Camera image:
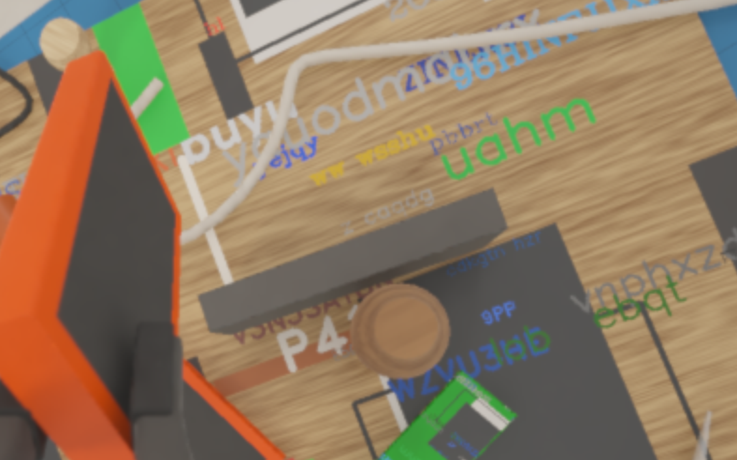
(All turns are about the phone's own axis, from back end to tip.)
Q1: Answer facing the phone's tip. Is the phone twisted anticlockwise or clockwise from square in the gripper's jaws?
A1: clockwise
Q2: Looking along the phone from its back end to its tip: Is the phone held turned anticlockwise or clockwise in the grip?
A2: anticlockwise
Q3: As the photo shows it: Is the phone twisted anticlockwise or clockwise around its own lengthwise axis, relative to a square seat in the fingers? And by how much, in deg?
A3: anticlockwise, 21°
